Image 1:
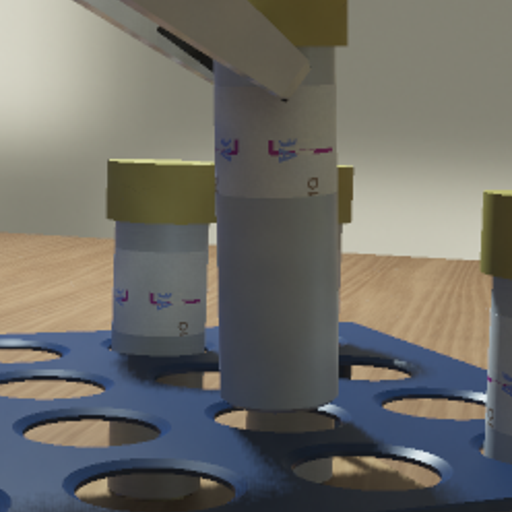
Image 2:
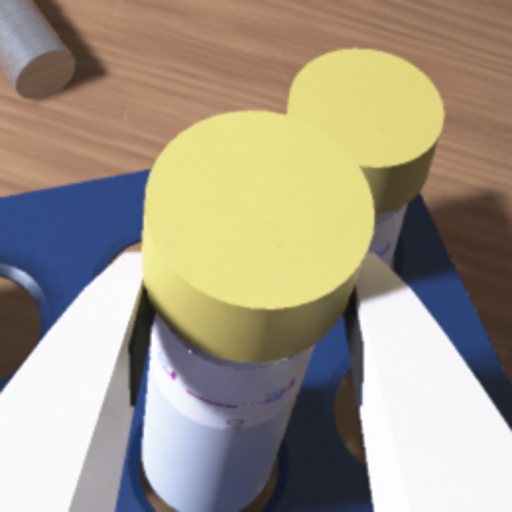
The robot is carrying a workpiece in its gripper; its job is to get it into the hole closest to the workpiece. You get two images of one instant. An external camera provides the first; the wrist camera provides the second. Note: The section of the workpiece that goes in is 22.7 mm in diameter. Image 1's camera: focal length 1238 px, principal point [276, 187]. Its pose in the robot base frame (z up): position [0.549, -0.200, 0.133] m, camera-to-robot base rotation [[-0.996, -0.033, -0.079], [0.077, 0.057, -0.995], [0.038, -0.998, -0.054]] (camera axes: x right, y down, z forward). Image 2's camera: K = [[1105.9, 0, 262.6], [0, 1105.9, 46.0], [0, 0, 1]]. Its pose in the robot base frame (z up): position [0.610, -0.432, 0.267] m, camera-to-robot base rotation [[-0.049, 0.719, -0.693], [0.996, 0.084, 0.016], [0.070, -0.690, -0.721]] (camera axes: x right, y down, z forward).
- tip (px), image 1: [279, 397]
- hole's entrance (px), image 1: [277, 413]
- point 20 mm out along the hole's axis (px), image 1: [281, 309]
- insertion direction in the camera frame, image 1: [-0.04, 1.00, 0.05]
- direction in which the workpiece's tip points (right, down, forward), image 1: [0.01, 0.99, 0.11]
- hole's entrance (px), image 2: [209, 460]
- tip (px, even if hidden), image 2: [207, 451]
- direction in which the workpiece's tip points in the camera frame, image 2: [-0.12, 0.64, 0.76]
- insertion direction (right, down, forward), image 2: [-0.07, 0.69, 0.72]
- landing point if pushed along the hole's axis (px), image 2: [207, 458]
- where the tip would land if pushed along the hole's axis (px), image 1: [278, 413]

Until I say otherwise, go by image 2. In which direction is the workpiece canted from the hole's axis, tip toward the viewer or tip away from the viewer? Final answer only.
away

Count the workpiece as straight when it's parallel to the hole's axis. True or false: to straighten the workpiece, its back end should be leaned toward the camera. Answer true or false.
false
